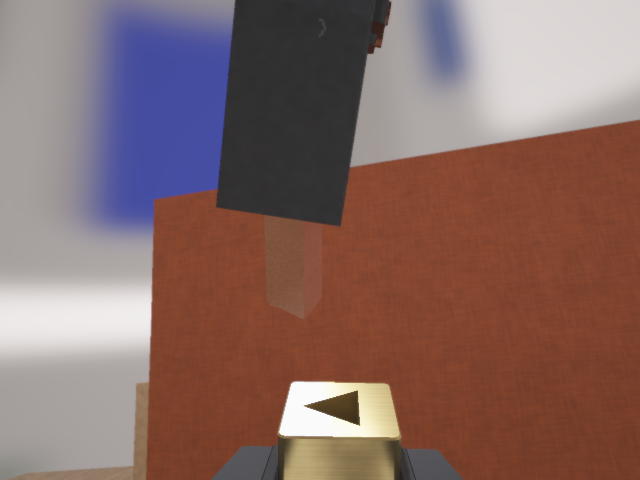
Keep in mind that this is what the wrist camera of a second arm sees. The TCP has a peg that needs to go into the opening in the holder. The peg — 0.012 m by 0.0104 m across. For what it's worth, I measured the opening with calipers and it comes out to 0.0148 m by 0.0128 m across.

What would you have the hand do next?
Swing the peg's rear end 5° away from the camera, pivoting on its tip. Twist it 14° counterclockwise, as seen from its rear end. Move the peg 0.0092 m right and 0.0021 m away from the camera. Then slide it straight in.
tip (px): [298, 308]
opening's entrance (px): [339, 406]
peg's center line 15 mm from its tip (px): [296, 239]
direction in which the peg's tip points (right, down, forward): [-0.01, 0.97, 0.23]
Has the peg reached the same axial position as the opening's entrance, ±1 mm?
no
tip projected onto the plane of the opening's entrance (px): [298, 412]
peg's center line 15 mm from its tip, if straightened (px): [297, 237]
